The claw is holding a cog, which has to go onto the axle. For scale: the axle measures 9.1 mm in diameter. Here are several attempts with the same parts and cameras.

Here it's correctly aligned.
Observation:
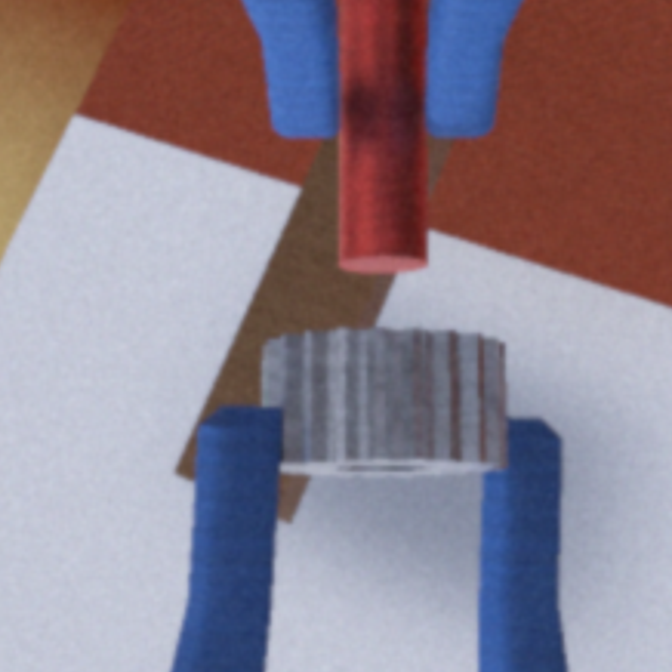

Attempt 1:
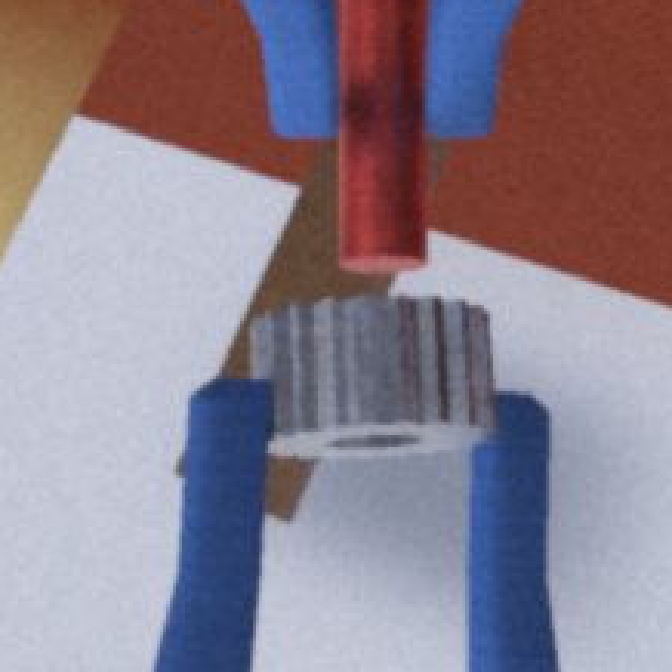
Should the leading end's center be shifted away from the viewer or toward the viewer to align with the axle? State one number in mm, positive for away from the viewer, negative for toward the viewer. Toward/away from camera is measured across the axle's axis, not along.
-1.2
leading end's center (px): [370, 321]

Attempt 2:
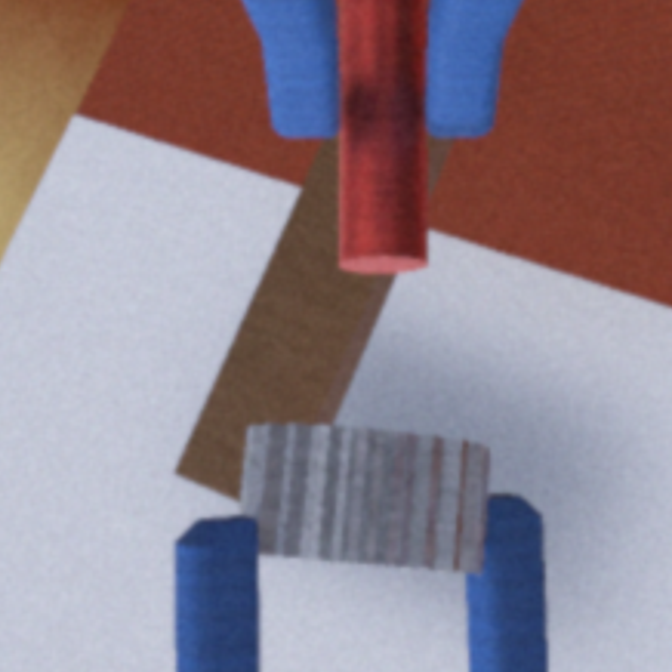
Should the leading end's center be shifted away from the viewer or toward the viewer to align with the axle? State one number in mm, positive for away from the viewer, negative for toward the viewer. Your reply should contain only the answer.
-1.3
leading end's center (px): [369, 438]

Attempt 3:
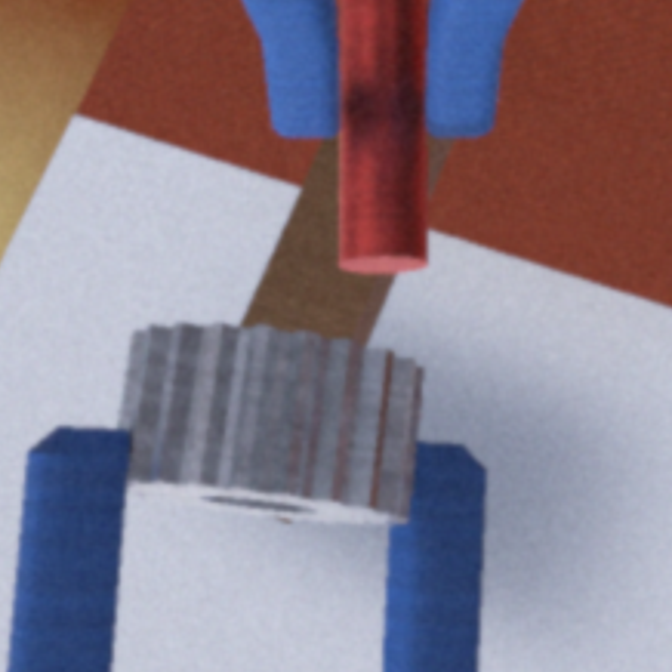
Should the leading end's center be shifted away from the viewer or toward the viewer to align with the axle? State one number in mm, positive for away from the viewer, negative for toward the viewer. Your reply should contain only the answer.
29.3
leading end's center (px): [279, 354]

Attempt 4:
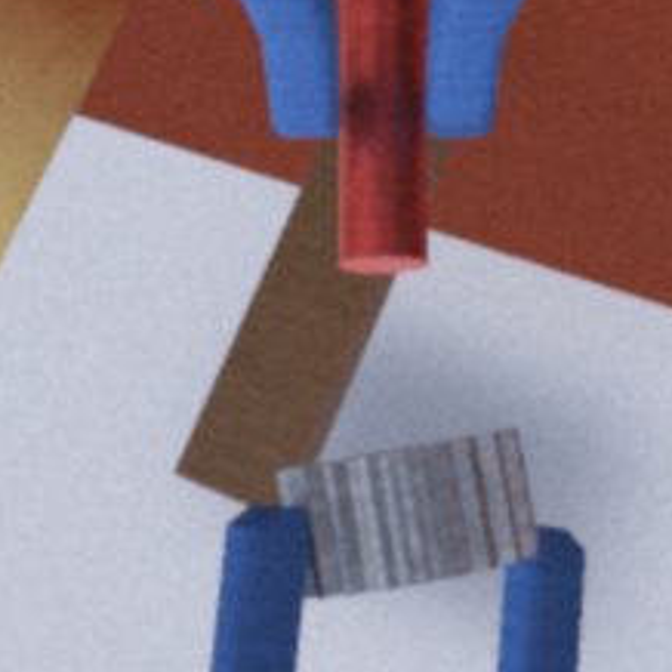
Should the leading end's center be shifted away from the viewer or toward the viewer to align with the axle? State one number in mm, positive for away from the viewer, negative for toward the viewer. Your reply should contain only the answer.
-1.5
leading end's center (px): [397, 449]

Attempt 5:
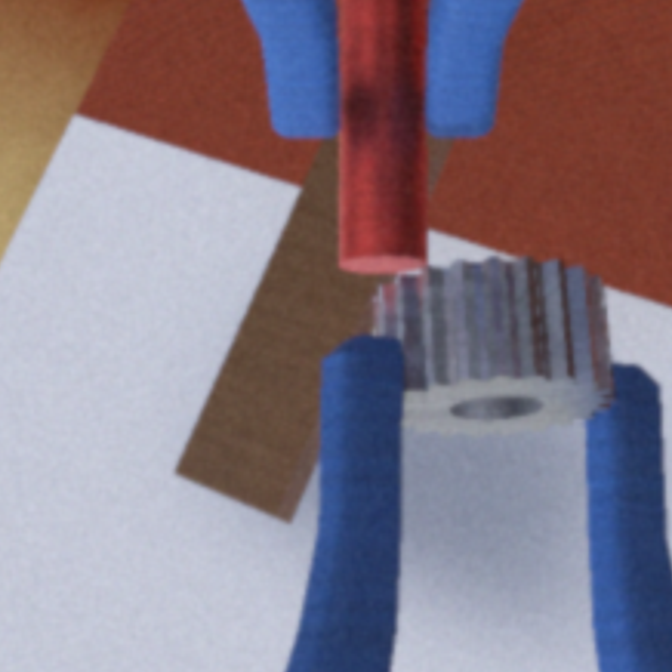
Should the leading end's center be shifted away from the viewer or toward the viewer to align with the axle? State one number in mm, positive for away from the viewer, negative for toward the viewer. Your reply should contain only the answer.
-6.7
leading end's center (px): [488, 295]

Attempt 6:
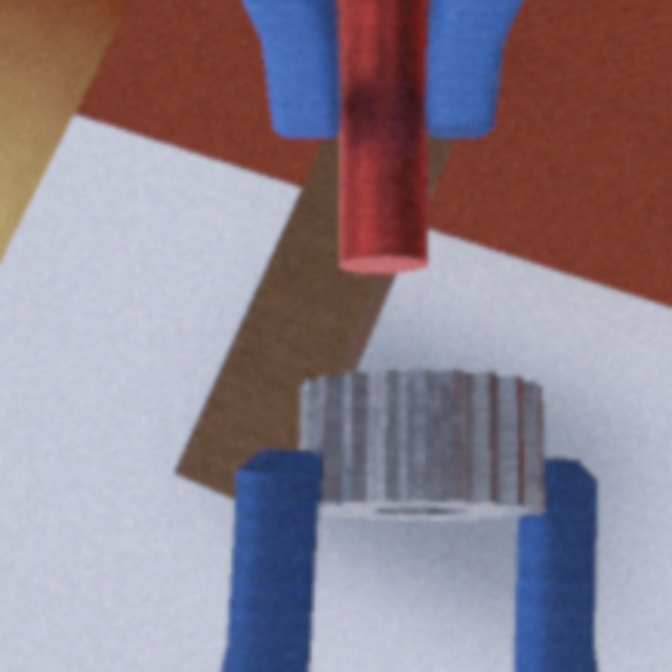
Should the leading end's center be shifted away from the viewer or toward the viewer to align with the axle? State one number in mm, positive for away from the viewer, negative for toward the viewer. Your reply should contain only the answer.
-1.5
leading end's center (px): [422, 387]

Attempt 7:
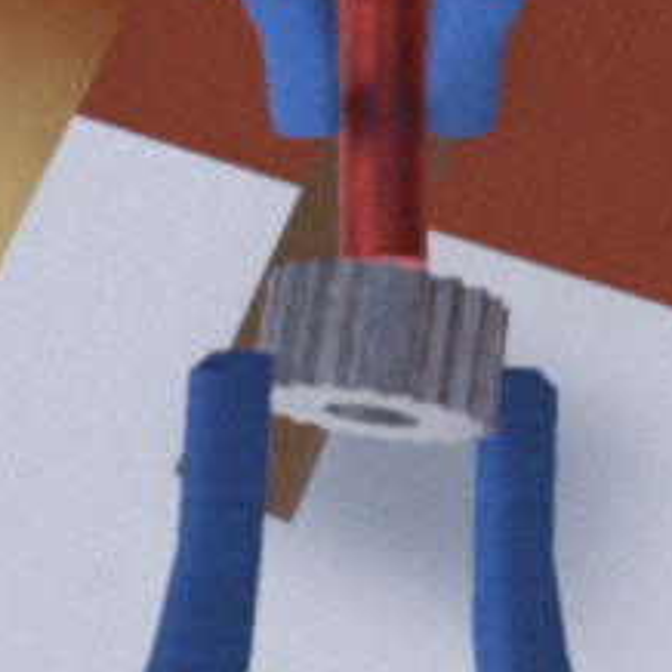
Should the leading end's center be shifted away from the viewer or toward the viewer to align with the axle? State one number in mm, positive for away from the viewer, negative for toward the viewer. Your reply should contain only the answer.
2.1
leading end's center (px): [389, 295]
